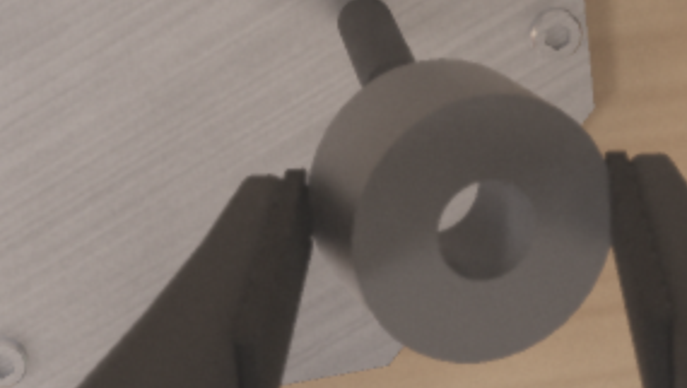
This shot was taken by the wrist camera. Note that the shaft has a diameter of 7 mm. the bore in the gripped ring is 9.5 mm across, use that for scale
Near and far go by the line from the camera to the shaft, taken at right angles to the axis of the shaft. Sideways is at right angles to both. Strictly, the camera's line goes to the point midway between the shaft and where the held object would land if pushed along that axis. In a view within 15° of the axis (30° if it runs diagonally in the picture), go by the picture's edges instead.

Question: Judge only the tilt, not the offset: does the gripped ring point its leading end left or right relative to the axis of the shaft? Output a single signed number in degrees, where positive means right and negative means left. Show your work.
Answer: Leading end at (432, 186)
10 mm back along its center line: (470, 217)
If it were straight, that would be at (450, 225)
The difference has a component of 21.9 px right
At about 10.97 px/mm, that's 21.9 / 10.97 = 2.0 mm
Its rear end leans asin(2.0 / 10) = 12° that way, so its leading end points left
Answer: -12
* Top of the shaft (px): (395, 89)
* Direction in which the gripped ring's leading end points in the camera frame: [-0.35, -0.26, 0.90]
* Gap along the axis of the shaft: 30.9 mm
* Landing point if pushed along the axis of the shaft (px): (388, 87)
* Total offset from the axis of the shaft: 0.9 mm
